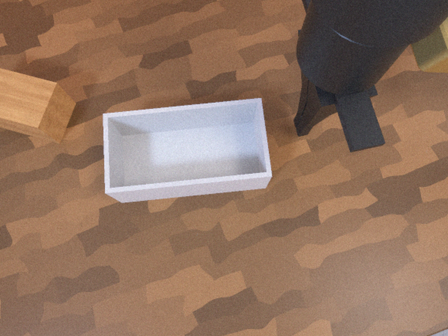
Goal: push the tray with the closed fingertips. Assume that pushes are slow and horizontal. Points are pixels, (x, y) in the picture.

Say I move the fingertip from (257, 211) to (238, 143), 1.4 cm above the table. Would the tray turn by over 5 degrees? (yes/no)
yes
